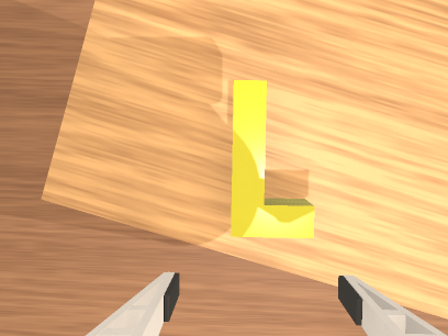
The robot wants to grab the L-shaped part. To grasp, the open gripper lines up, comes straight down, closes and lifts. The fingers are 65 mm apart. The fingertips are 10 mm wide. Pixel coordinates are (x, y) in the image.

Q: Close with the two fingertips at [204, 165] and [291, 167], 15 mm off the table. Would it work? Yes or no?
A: Yes
